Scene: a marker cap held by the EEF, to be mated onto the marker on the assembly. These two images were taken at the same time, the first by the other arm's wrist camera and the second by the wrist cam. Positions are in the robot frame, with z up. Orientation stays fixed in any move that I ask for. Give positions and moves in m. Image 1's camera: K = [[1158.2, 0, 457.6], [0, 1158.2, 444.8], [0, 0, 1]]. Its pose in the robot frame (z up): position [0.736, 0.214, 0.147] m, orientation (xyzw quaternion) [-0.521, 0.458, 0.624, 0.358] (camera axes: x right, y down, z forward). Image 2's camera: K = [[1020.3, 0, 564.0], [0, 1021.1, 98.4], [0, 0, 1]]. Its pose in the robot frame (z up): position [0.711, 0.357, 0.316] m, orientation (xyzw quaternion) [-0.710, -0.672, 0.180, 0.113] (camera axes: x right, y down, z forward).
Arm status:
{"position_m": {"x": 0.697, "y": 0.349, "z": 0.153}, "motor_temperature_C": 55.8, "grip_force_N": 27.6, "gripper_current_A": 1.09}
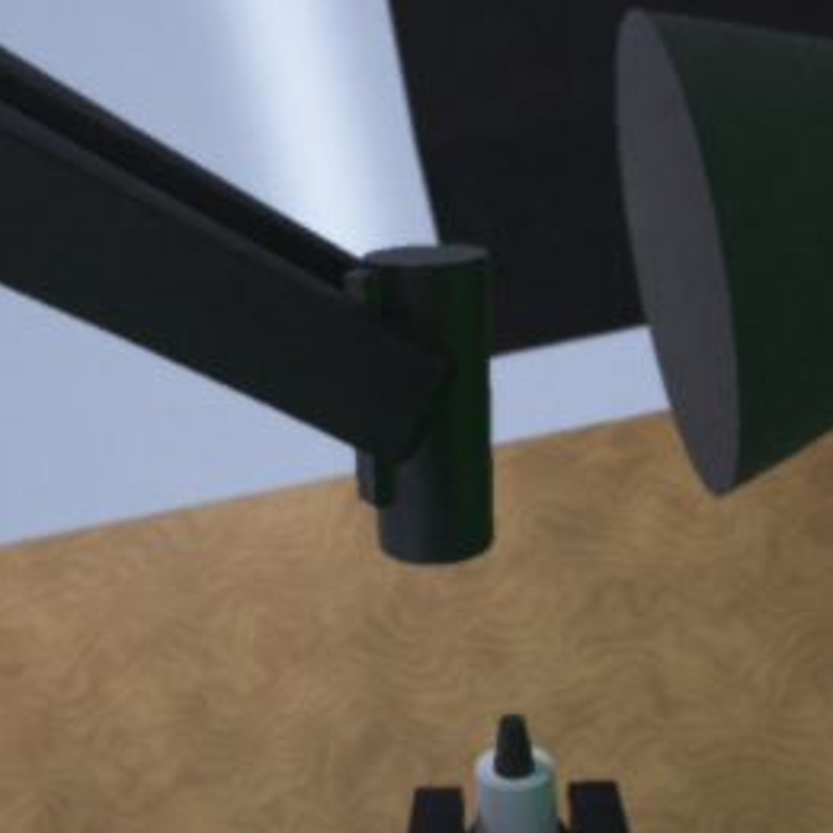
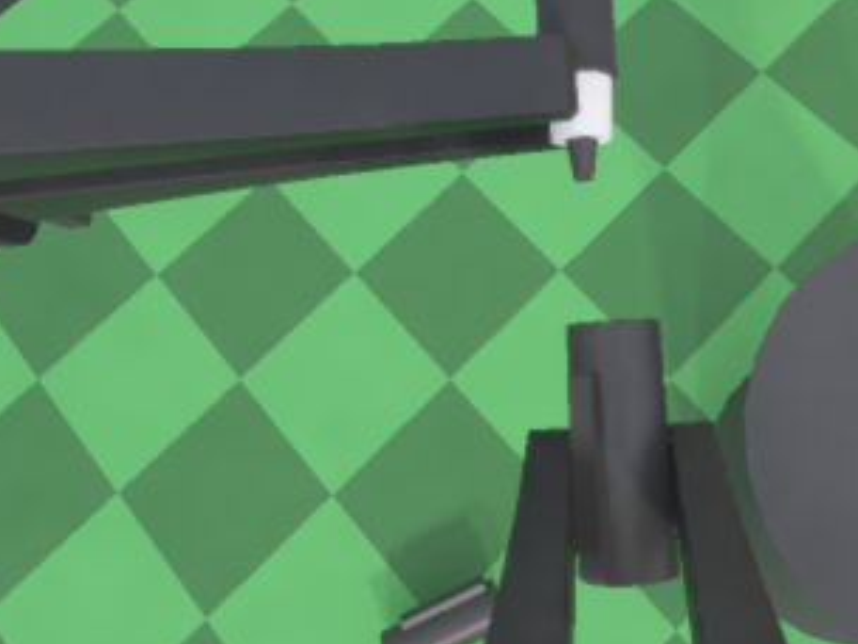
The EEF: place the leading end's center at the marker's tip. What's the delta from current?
{"x": -0.025, "y": -0.004, "z": -0.005}
